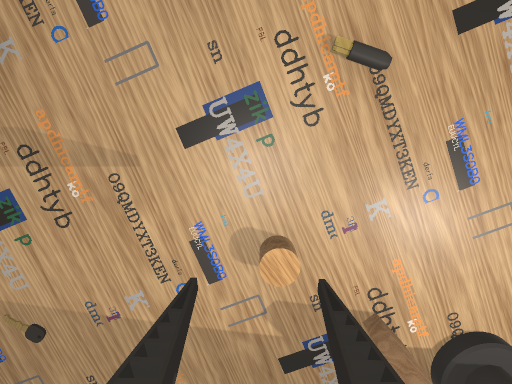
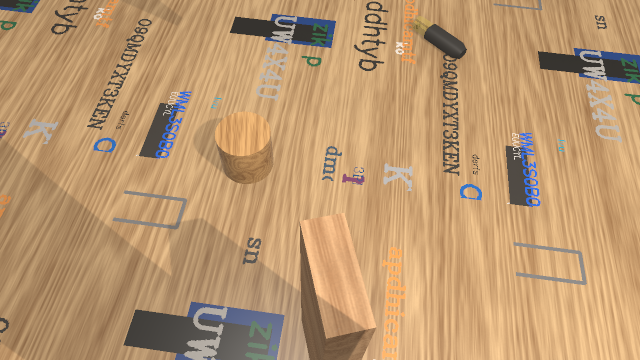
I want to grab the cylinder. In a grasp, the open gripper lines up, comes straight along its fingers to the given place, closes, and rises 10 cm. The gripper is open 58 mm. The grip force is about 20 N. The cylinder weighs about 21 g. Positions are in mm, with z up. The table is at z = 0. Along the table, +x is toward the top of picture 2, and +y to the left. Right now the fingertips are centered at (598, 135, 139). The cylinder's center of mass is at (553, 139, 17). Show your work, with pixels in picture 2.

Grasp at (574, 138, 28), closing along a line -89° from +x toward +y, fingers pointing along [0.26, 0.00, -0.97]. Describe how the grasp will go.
Open fingertips: (204, 113) and (289, 114)
Their height above the table: 28 mm
Way in: clear.
The fingers overlap it by 7 mm from their tips.
They only catch its edge, so the first finger pushes it aside.
Answer: A finger catches its edge, and pushes it aside.
